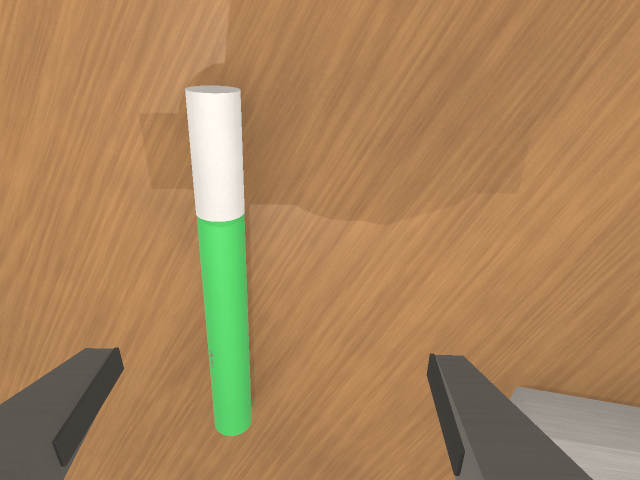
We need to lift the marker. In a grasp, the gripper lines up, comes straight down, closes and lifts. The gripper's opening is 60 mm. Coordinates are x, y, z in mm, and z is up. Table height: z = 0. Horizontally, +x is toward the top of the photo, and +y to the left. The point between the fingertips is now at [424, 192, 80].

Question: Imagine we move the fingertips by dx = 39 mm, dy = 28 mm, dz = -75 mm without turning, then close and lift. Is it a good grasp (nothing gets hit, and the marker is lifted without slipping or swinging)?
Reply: Yes

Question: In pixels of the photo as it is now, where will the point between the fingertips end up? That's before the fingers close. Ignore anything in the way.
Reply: [204, 96]

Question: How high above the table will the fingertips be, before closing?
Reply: 5 mm

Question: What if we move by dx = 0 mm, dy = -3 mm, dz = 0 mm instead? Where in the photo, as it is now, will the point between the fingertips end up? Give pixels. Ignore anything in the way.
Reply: [291, 361]
